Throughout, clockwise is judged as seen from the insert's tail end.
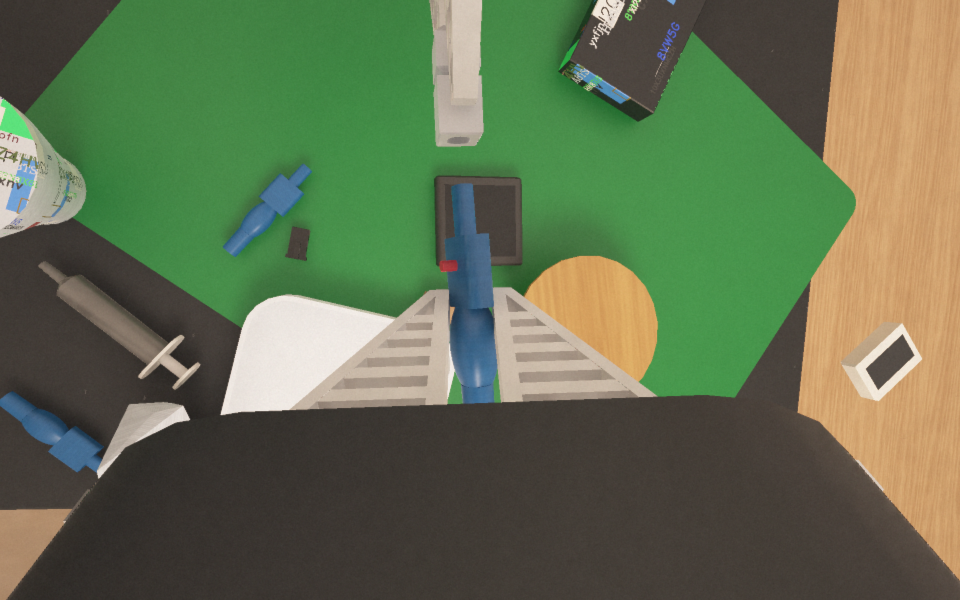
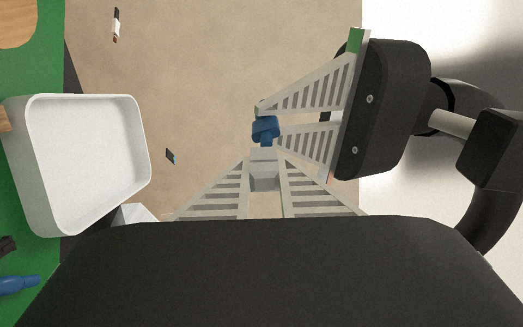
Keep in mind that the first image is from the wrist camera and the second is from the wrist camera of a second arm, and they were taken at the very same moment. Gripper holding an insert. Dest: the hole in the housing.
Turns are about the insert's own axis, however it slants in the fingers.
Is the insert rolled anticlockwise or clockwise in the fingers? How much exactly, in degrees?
clockwise, 23.3 degrees

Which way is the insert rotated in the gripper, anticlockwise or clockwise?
clockwise

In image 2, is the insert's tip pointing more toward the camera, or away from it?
toward
